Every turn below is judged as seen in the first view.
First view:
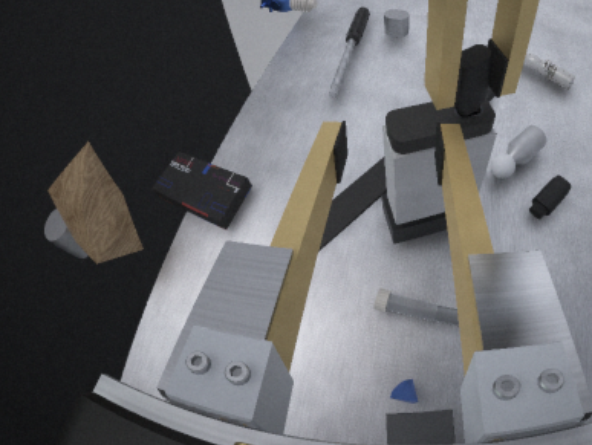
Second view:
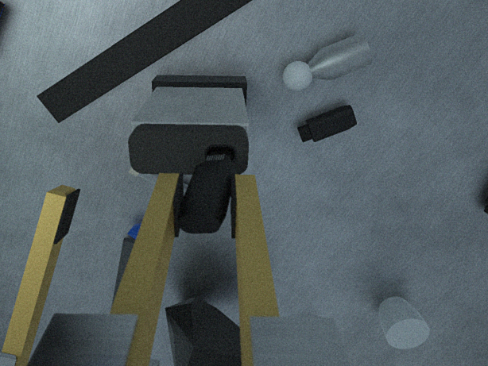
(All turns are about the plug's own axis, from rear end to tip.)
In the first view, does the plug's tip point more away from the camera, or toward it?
away
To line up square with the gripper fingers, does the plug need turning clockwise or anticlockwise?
clockwise
